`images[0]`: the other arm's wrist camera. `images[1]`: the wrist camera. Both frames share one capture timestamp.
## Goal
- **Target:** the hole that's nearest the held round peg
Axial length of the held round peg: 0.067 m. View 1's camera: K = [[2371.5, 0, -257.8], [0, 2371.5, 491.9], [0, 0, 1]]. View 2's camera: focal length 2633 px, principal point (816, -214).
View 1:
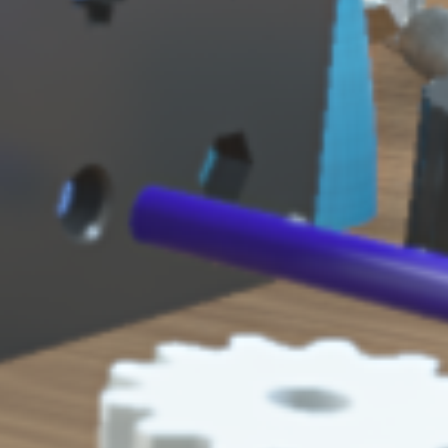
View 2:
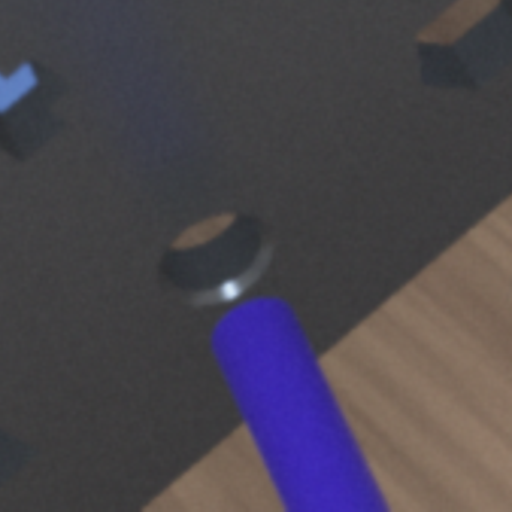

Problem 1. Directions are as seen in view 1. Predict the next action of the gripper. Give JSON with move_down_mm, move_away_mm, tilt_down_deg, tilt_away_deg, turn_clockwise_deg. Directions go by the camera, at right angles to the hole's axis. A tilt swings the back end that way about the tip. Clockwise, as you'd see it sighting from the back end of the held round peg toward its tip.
{"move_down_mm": 0.5, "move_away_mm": -0.3, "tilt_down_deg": 0, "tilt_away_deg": 0, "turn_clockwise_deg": 0}
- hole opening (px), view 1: (86, 204)
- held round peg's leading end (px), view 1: (148, 215)
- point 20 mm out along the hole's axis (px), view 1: (232, 241)
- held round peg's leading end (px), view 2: (253, 331)
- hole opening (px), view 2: (216, 260)
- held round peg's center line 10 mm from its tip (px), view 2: (300, 429)
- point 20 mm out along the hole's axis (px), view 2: (306, 452)
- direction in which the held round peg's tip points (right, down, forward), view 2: [-0.47, -0.54, 0.69]
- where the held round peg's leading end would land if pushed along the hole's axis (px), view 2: (217, 254)
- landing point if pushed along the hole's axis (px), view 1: (89, 200)
